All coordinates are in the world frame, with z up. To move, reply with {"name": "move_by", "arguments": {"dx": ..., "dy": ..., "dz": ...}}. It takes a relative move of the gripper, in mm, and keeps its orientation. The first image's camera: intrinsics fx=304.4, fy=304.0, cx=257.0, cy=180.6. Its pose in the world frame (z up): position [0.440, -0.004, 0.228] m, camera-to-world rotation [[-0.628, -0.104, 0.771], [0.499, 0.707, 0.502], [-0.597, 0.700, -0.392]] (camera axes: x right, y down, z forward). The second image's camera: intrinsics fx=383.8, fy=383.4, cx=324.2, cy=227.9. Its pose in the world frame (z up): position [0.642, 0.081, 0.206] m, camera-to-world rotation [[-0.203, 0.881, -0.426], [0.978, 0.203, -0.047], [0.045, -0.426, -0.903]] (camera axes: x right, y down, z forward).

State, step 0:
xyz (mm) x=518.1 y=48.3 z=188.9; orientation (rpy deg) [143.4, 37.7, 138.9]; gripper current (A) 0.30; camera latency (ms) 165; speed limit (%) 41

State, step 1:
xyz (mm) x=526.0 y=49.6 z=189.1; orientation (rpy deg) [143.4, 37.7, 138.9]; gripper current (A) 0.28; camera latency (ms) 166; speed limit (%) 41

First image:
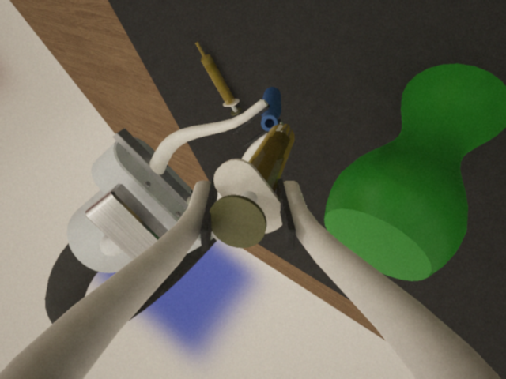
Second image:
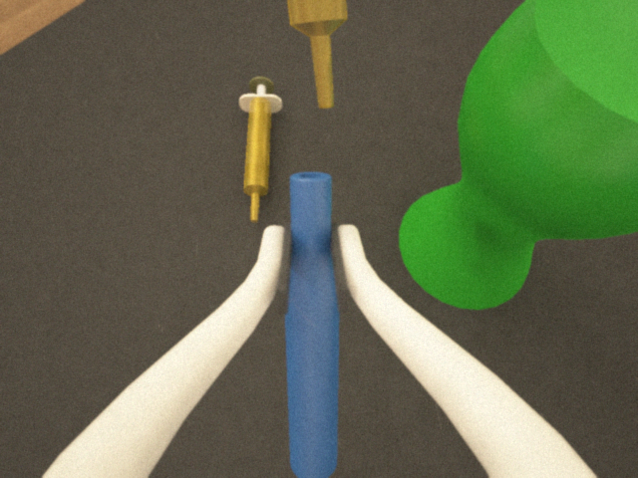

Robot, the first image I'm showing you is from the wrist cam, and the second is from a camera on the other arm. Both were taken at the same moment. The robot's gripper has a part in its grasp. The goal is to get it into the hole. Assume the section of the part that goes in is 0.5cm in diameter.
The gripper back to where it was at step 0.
{"name": "move_by", "arguments": {"dx": -7.9, "dy": -1.3, "dz": -0.2}}
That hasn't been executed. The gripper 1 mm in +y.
{"name": "move_by", "arguments": {"dx": 0.0, "dy": 1.0, "dz": 0.0}}
